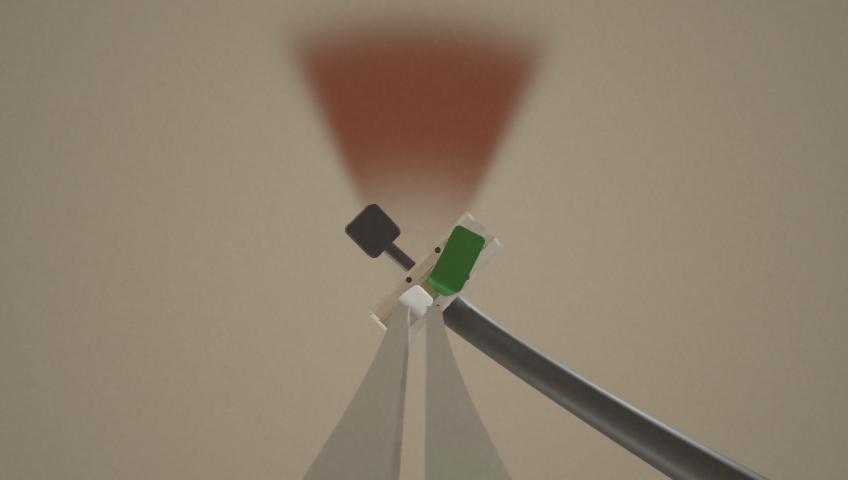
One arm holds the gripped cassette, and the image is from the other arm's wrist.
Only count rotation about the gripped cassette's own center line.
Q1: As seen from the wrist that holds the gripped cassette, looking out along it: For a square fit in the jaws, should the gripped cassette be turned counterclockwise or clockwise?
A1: Counterclockwise

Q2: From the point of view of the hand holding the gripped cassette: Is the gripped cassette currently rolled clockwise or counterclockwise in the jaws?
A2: Clockwise

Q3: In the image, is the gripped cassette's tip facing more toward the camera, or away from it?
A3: Toward
